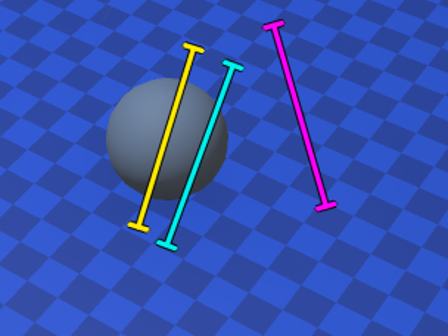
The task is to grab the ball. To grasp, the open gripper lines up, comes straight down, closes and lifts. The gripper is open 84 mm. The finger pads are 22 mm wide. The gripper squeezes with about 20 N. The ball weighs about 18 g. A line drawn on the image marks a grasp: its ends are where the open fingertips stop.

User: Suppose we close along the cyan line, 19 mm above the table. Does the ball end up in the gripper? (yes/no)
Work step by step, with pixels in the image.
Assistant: Open fingertips: (166, 245) and (233, 65)
Way in: clear.
The fingers overlap it by 19 mm from their tips.
Width at the pads: 37 mm
Once gripped, the pads press on it about 10° from head-on.
Weight: about 18 g
Center of mass: (166, 139), 10 mm horizontally from the middle of where it's gripped
The pads can hold that.
Answer: yes
